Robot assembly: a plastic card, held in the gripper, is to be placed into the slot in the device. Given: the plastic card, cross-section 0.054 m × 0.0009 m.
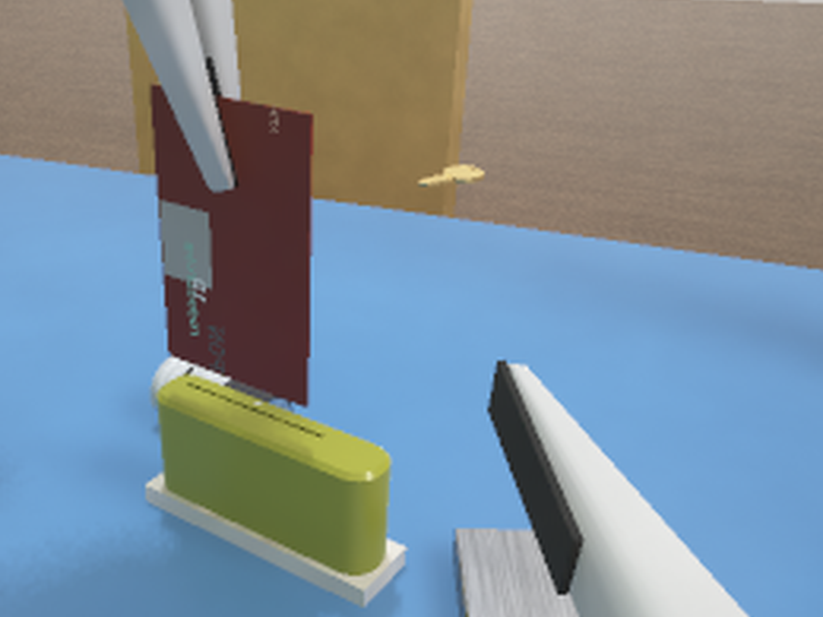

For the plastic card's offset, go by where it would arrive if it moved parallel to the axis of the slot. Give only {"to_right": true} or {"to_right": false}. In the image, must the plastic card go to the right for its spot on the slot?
{"to_right": true}
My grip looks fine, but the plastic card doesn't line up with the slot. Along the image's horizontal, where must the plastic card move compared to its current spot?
To the right of it.
